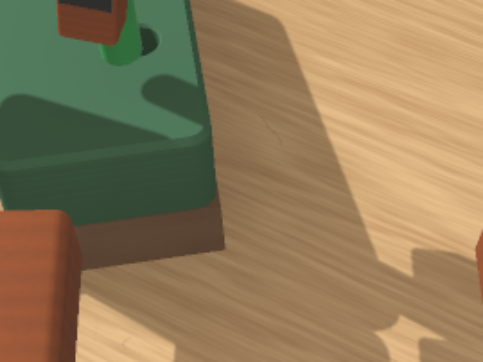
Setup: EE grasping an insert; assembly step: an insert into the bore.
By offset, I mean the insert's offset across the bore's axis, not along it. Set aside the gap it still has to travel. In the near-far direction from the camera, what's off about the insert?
It's too near the camera.
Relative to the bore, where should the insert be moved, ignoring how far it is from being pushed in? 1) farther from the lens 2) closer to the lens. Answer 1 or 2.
1
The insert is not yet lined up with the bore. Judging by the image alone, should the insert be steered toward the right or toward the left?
Toward the right
